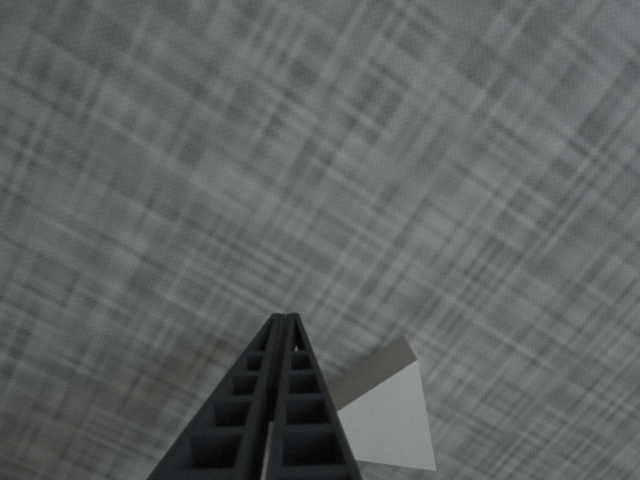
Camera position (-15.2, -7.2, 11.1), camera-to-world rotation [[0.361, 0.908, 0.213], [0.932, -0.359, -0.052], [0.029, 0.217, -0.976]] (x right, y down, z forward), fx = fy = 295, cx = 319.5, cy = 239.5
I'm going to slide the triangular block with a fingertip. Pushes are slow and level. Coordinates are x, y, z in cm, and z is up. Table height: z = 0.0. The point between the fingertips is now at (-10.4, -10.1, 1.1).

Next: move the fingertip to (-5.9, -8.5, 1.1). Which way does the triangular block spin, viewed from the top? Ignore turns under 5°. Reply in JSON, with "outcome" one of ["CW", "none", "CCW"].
{"outcome": "none"}

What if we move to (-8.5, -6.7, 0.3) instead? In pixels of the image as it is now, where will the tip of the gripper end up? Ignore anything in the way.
(384, 327)

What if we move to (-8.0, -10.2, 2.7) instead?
(308, 413)
